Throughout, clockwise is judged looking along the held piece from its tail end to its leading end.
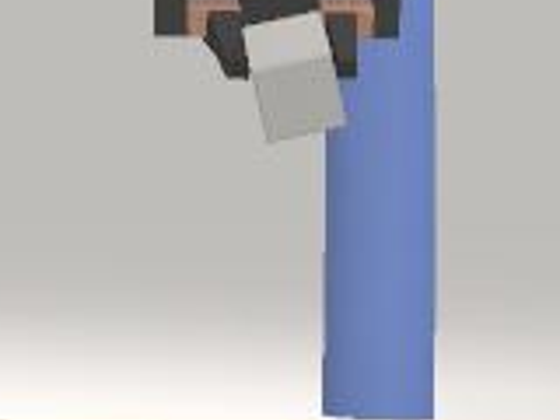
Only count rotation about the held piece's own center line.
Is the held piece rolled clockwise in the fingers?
yes
